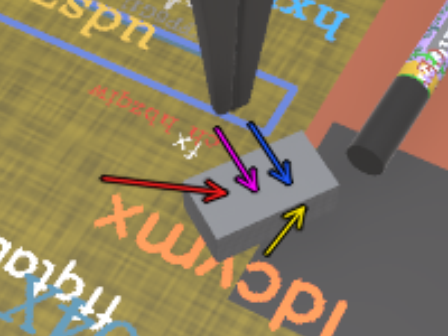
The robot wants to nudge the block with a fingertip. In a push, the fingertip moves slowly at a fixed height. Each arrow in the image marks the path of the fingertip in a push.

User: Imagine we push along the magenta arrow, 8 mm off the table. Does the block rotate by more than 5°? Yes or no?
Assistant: No
